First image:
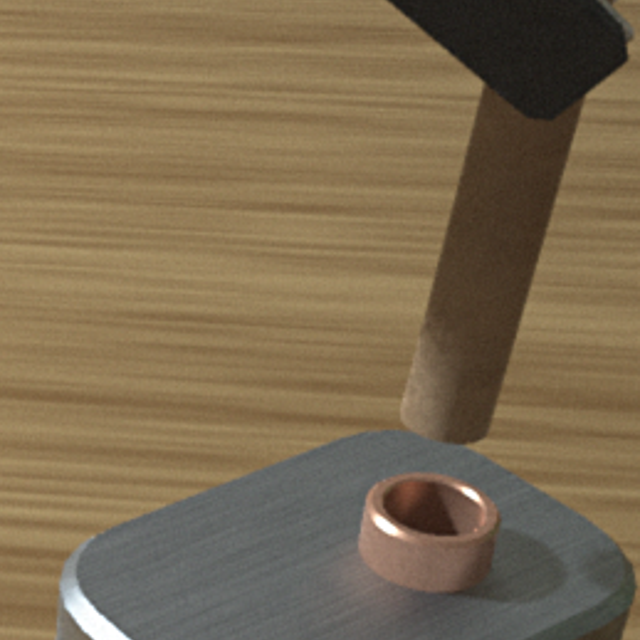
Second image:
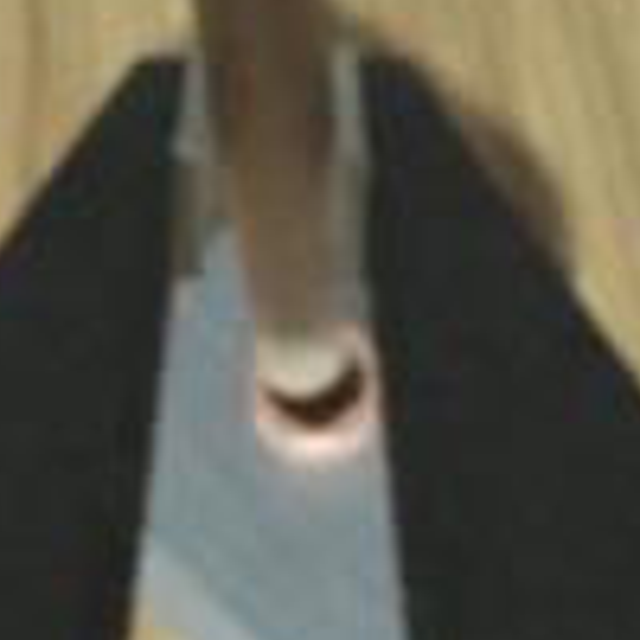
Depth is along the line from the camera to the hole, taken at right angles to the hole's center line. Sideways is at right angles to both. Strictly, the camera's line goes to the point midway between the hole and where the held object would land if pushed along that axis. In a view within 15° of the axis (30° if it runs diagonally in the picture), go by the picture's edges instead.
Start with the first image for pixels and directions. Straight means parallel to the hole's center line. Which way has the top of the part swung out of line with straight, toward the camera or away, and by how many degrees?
Away from the camera, 2°
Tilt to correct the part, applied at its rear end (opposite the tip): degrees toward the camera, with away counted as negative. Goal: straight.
2°
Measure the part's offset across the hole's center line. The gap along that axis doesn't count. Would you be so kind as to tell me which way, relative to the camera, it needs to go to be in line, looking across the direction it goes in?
Toward the camera
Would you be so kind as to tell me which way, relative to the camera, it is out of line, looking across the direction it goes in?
Away from the camera
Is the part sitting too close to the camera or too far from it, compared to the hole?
Too far
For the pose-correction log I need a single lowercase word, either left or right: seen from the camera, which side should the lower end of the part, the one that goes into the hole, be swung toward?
right
